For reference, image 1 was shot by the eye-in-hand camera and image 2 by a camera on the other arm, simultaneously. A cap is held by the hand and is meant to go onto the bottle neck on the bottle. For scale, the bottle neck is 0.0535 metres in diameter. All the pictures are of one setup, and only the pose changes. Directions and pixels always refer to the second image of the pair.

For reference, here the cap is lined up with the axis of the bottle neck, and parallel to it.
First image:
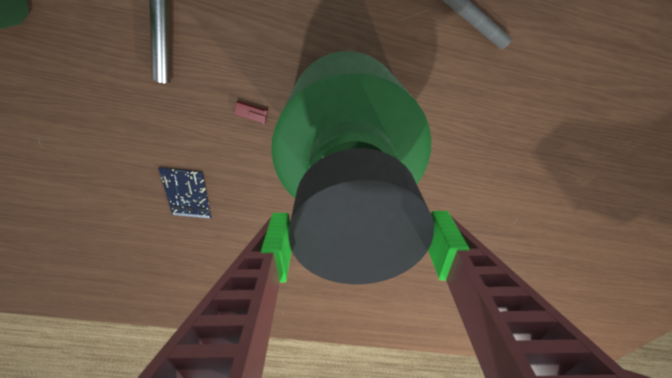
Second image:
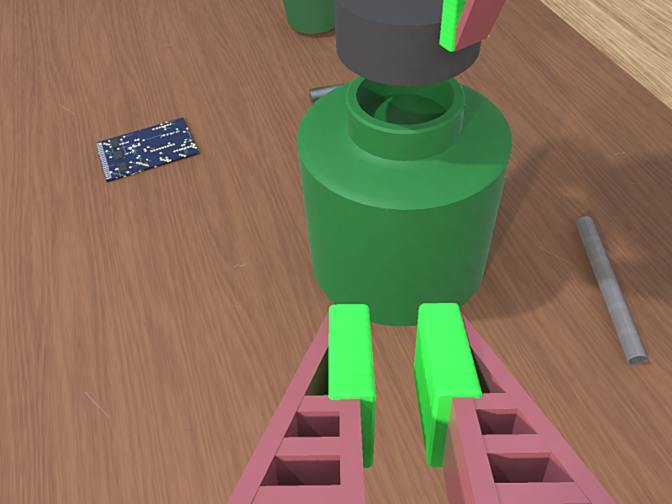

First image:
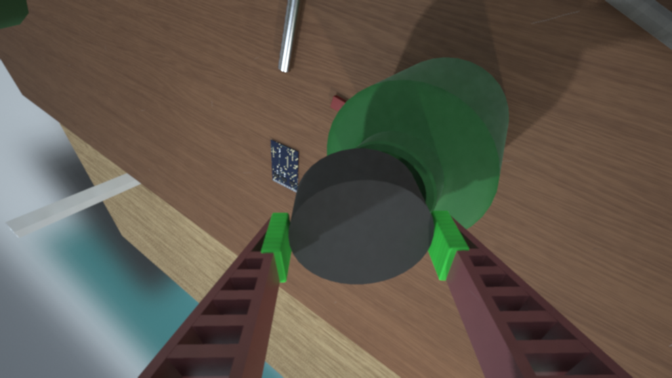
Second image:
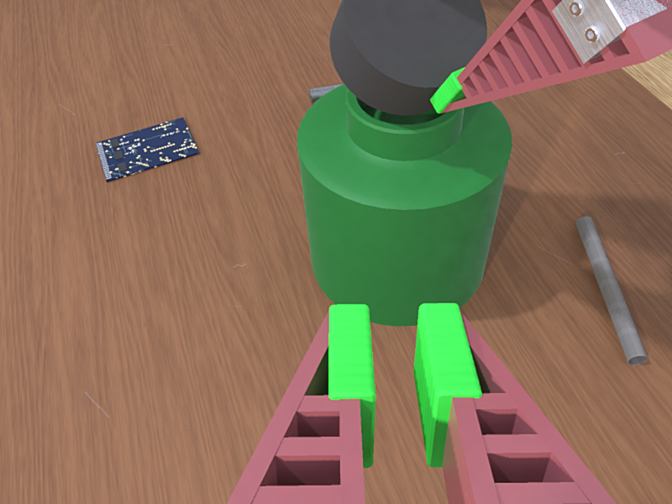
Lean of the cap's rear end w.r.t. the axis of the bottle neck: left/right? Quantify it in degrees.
Right, 18.0°

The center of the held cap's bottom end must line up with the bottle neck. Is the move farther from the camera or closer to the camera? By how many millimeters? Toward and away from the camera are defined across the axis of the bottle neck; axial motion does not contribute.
Closer, 6 mm

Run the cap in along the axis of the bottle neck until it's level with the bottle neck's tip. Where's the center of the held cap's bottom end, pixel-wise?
(395, 86)

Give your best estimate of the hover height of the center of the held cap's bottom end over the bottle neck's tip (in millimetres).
18 mm
